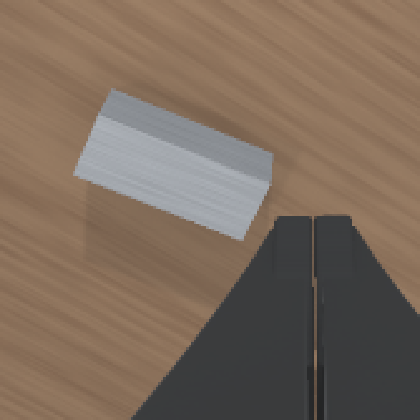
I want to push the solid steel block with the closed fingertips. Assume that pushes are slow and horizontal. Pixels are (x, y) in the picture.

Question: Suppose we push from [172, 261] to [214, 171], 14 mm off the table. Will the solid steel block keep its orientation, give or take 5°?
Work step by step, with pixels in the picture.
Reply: In the picture, it goes mostly up.
The center of mass is at [176, 163]. Projected to the push's height, it's at [174, 169].
The push's line passes right of the center of mass.
Pushing up, right of the center of mass, turns it counterclockwise.
Answer: No.
